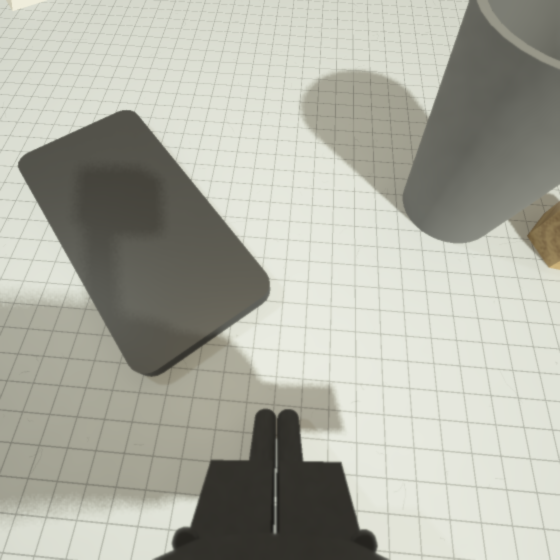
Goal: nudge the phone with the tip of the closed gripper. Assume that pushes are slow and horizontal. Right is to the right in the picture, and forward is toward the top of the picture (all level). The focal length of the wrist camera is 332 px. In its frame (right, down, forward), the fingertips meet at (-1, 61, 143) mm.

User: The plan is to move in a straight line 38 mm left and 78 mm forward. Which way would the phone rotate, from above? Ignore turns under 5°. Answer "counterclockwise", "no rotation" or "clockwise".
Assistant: counterclockwise

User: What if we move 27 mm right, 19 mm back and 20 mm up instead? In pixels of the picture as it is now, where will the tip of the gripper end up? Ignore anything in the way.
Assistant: (353, 479)
